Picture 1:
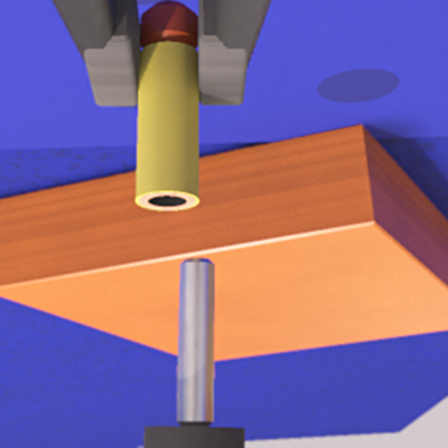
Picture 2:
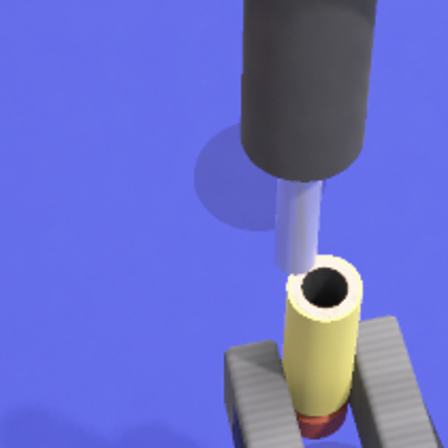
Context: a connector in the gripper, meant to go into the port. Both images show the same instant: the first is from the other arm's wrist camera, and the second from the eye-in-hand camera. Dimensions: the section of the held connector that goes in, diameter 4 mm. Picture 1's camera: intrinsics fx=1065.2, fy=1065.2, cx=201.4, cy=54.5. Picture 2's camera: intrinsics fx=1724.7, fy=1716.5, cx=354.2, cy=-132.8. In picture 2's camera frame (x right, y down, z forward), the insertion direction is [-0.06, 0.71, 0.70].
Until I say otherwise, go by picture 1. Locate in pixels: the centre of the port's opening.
(167, 201)
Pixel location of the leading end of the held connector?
(197, 259)
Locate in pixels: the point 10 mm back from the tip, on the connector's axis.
(196, 350)
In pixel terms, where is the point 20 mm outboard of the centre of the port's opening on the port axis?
(165, 377)
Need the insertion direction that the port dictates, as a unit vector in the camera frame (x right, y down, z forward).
[0.00, -0.90, 0.43]
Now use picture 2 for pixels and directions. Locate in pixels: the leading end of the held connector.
(294, 262)
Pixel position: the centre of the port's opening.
(324, 287)
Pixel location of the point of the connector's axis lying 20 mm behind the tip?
(303, 118)
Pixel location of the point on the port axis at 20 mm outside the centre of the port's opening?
(336, 168)
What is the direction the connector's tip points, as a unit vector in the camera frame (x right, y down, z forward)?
[-0.06, 0.77, 0.63]
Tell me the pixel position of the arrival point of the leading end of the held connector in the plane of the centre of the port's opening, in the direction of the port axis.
(291, 302)
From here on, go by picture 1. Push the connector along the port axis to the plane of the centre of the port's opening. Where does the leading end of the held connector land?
(197, 198)
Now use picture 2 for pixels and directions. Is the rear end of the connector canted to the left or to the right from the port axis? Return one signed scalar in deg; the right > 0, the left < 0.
-1
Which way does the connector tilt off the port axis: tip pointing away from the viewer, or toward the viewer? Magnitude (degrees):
5 degrees toward
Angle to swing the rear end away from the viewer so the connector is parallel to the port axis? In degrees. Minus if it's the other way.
-5
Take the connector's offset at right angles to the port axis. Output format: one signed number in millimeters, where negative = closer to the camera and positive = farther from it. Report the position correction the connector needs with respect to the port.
2
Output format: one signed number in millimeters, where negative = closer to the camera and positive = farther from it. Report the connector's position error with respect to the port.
-2
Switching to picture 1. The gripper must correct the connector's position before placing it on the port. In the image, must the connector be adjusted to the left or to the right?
To the left
